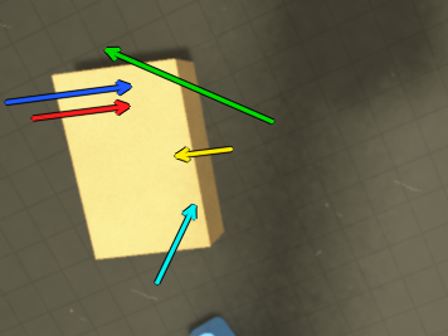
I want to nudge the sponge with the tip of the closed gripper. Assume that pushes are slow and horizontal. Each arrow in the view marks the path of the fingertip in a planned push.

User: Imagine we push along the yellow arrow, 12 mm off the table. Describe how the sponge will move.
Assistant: It slides along with almost no turn.
